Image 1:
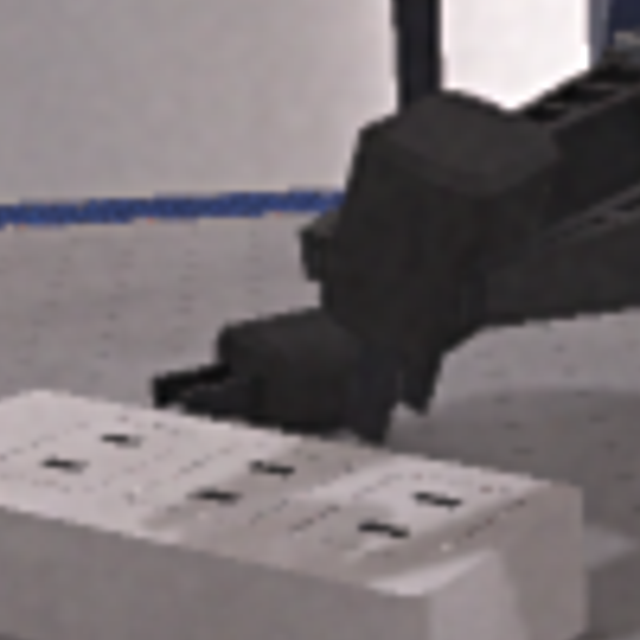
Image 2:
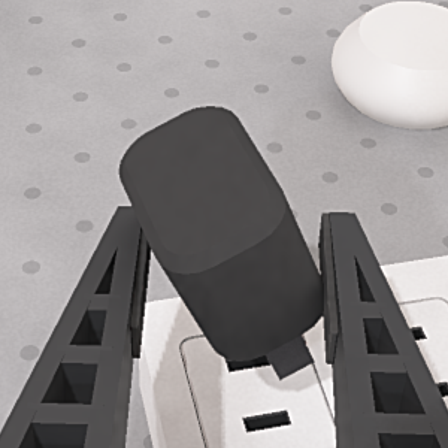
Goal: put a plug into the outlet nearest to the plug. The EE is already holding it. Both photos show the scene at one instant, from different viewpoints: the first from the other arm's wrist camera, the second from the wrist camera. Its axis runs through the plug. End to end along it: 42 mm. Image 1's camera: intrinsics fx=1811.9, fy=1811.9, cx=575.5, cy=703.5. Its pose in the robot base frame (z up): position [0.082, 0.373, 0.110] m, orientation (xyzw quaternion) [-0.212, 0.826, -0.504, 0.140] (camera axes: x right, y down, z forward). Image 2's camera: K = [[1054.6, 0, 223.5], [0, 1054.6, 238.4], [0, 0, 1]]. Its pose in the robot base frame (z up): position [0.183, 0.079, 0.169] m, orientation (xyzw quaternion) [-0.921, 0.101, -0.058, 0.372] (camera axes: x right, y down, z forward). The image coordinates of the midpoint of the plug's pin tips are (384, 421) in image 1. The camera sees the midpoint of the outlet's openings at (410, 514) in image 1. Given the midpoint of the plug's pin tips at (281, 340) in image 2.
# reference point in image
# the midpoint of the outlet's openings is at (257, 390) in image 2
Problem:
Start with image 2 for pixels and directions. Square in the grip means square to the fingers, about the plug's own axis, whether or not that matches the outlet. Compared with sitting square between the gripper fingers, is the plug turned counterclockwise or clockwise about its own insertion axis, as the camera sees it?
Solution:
Counterclockwise

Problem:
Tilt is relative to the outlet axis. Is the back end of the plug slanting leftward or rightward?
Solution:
It slants leftward.

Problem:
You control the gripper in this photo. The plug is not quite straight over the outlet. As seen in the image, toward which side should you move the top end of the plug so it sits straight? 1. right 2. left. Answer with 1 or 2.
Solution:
1

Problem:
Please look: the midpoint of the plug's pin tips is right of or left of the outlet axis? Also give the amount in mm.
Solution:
right, 3 mm

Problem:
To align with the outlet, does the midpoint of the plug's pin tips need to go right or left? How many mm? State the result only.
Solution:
left, 3 mm

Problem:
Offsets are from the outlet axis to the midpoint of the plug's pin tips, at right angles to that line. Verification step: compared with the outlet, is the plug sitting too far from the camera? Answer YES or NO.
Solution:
YES

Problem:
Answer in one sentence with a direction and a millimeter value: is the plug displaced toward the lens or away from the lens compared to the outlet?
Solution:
It is displaced 1 mm away from the lens.

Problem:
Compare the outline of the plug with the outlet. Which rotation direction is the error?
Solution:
Counterclockwise

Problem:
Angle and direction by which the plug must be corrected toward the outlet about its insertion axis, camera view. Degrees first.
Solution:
7° clockwise

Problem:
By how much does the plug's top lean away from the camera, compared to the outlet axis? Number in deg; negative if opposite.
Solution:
-7

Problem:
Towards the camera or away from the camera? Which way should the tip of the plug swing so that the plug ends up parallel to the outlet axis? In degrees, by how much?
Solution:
towards, 7 degrees
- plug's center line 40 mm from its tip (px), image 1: (462, 144)
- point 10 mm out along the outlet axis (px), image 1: (406, 444)
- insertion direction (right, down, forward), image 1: [0.02, 0.89, 0.45]
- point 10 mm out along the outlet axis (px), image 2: (260, 354)
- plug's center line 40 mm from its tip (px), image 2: (198, 185)
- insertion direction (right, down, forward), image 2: [-0.03, 0.70, 0.72]
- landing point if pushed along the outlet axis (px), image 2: (275, 387)
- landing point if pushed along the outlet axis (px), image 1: (390, 510)
